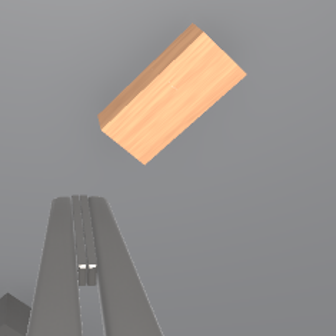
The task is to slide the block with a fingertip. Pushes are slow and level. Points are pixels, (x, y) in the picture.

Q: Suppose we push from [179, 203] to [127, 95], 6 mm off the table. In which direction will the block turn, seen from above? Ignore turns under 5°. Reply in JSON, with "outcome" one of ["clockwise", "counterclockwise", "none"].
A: {"outcome": "clockwise"}
